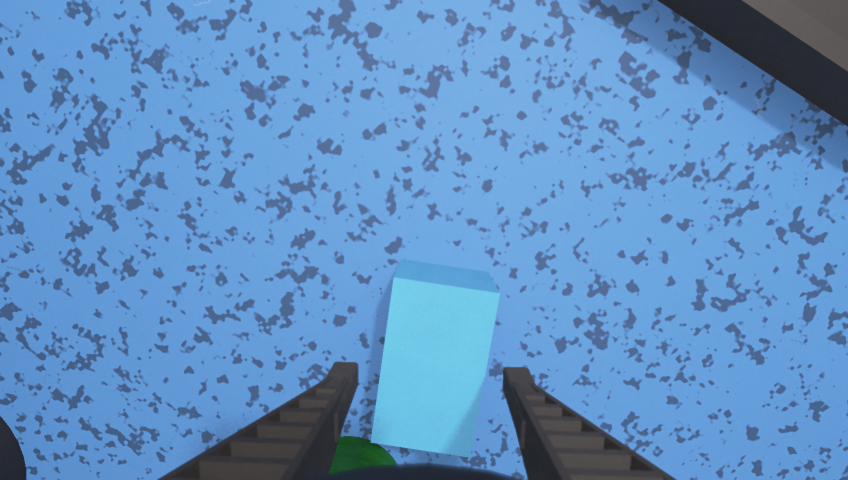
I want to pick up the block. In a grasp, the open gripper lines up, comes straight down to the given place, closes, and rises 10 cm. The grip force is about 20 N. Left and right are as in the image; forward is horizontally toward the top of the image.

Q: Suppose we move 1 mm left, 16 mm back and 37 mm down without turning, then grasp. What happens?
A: It's held firmly, and lifts cleanly.
